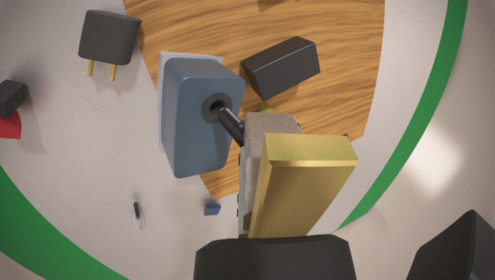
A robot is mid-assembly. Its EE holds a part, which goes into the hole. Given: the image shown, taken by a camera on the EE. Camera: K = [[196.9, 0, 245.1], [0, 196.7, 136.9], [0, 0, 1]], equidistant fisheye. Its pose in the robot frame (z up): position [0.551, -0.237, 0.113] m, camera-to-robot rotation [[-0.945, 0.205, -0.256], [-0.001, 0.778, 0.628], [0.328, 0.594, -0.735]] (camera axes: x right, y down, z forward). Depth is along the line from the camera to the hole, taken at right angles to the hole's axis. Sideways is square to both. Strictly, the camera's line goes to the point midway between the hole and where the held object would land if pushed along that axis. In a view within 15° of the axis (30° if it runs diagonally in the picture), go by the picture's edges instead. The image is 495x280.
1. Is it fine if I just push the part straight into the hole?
Yes. It's lined up and straight, so push it straight in.
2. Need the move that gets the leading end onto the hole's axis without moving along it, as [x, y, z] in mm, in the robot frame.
[0.4, 0.1, 0.1]
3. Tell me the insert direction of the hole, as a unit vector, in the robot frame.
[0.21, -0.06, -0.98]
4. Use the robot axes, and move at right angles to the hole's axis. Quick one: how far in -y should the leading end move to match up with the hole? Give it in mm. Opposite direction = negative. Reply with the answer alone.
-0.1
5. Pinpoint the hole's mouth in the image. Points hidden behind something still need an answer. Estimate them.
(217, 108)
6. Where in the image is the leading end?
(223, 114)
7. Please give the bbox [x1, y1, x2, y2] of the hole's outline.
[210, 101, 225, 116]
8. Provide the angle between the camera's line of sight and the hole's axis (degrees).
39°
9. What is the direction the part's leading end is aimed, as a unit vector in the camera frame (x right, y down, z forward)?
[-0.52, -0.58, 0.63]
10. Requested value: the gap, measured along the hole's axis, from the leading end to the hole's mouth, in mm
7.2 mm
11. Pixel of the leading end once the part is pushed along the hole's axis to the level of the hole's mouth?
(218, 108)
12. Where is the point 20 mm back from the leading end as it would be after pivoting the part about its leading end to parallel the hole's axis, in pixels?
(240, 133)
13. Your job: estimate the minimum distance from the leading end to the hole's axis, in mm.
0.4 mm
